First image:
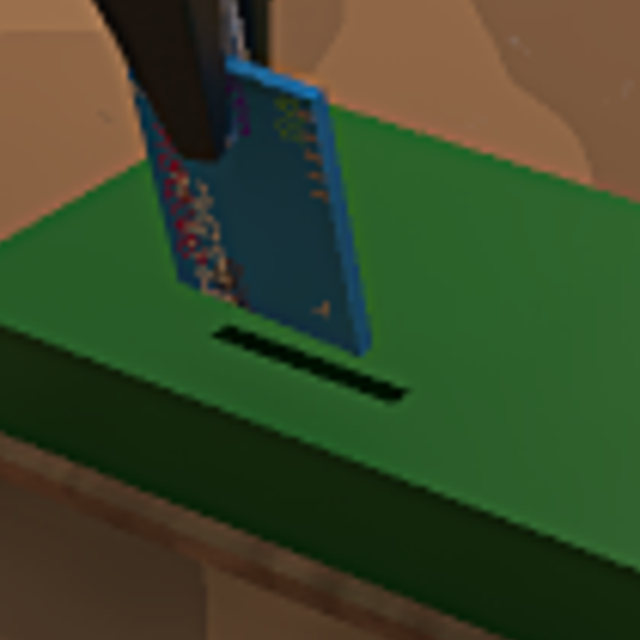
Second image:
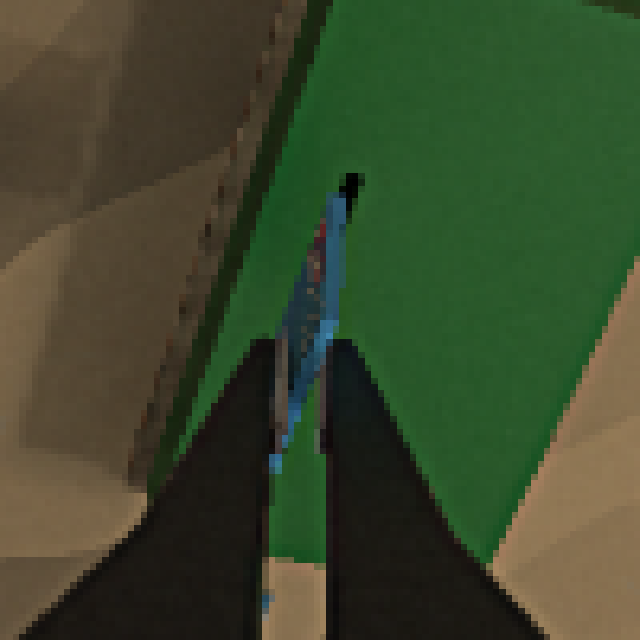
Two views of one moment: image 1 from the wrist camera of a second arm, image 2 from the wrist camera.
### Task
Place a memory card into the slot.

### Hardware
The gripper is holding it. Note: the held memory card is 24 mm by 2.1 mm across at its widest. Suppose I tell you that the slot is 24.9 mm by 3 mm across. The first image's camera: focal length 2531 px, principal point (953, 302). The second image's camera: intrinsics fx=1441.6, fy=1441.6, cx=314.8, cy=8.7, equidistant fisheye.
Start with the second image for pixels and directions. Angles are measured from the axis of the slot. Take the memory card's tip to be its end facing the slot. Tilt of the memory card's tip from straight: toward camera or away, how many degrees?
Away, 2°
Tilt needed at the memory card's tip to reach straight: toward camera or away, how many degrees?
Toward, 2°
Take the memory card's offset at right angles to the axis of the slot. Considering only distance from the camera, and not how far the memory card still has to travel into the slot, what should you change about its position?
Move it farther from the camera
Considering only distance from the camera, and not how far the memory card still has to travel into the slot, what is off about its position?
It is too close to the camera
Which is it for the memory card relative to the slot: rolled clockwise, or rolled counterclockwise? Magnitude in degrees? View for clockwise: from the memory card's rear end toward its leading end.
clockwise, 1 degree
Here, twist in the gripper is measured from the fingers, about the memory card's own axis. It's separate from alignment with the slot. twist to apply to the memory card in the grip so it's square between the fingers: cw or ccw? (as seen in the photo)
ccw
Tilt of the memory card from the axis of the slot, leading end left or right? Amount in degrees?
right, 9 degrees
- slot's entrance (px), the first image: (309, 363)
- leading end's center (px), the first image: (274, 314)
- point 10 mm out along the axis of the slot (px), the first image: (300, 282)
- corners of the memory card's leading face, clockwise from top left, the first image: (179, 283), (192, 272), (373, 347), (360, 359)
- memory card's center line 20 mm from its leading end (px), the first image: (241, 159)
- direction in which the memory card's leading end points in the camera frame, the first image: [-0.01, 0.76, 0.65]
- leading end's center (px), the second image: (310, 266)
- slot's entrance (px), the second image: (328, 247)
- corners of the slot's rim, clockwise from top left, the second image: (345, 171), (365, 175), (311, 319), (292, 315)
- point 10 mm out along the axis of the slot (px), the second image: (337, 281)
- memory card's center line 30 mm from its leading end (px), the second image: (299, 386)
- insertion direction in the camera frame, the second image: [-0.11, -0.34, 0.94]
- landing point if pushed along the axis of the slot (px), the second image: (304, 239)
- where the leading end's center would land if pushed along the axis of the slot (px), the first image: (282, 379)
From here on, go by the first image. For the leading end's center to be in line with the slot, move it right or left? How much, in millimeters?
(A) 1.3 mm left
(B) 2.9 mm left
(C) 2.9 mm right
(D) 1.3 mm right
C
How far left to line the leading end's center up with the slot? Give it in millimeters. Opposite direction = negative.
-2.9
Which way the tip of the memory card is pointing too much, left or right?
It points too much to the right.
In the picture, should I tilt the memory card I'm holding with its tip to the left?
Yes
